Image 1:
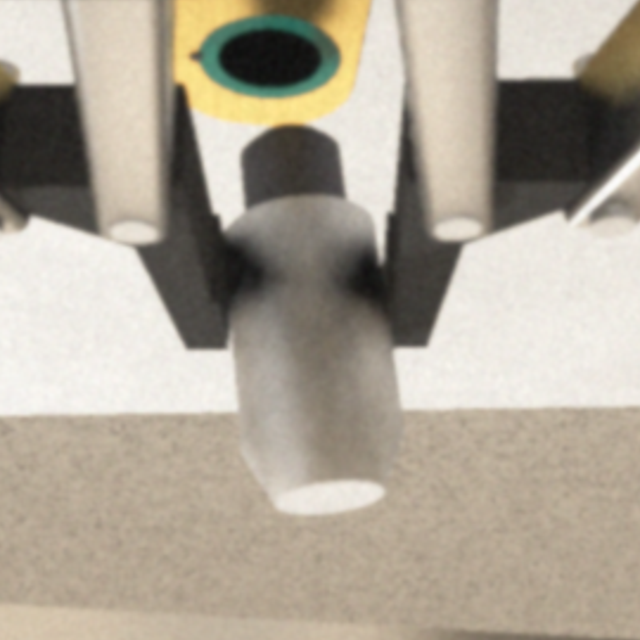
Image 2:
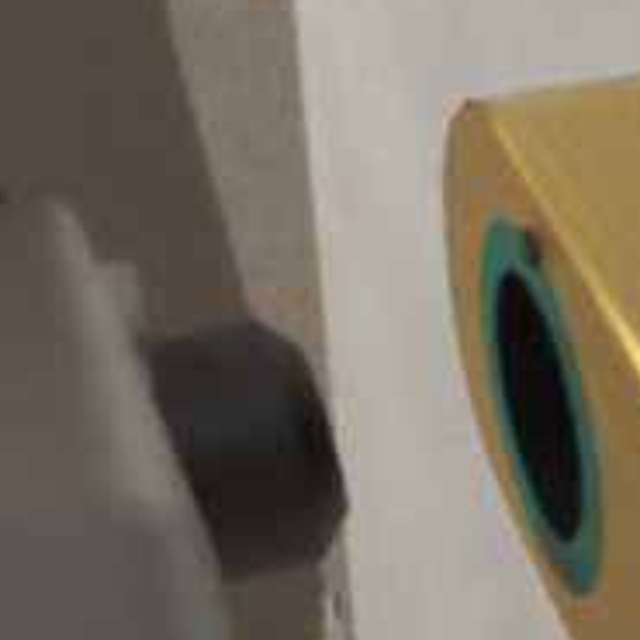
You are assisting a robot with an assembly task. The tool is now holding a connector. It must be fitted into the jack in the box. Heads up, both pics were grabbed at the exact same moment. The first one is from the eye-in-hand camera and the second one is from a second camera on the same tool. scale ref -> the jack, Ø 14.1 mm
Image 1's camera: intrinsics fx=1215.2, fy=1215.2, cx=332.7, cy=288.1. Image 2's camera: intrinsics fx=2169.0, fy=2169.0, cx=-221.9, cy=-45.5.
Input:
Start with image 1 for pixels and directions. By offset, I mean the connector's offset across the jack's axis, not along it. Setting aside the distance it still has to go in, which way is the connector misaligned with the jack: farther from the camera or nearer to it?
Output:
Farther

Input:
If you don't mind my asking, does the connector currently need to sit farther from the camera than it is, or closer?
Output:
closer

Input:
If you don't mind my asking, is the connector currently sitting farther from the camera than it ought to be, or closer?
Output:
farther

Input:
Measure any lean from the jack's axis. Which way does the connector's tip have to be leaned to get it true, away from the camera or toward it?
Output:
Toward

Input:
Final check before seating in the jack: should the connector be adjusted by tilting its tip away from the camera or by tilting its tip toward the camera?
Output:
It should be adjusted by tilting its tip 1.5° toward the camera.

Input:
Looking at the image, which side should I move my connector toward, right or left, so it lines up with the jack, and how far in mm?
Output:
Left, 2.6 mm

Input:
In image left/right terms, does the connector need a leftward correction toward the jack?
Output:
Yes

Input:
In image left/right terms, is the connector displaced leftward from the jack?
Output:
No

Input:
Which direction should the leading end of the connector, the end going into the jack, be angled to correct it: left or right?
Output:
right
